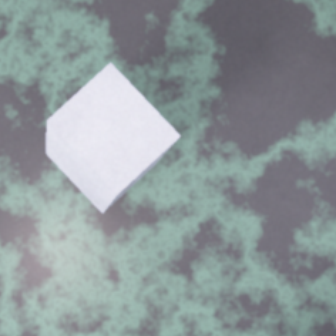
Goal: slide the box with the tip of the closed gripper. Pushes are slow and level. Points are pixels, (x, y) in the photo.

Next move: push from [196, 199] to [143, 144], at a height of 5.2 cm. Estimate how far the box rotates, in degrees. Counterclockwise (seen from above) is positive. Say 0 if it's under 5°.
20
